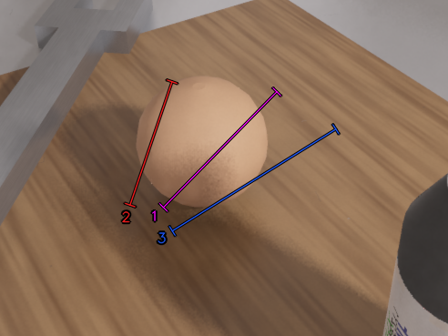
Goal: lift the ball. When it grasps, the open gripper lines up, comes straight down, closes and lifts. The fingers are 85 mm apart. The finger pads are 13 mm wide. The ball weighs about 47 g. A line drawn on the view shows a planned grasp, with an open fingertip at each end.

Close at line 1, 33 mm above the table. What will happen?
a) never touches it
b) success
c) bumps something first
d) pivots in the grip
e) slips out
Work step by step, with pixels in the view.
Open fingertips: (163, 207) and (276, 91)
Way in: clear.
The fingers overlap it by 19 mm from their tips.
Width at the pads: 48 mm
Once gripped, the pads press on it about 20° from head-on.
Weight: about 47 g
Center of mass: (202, 141), 13 mm horizontally from the middle of where it's gripped
The pads can hold that.
Answer: b
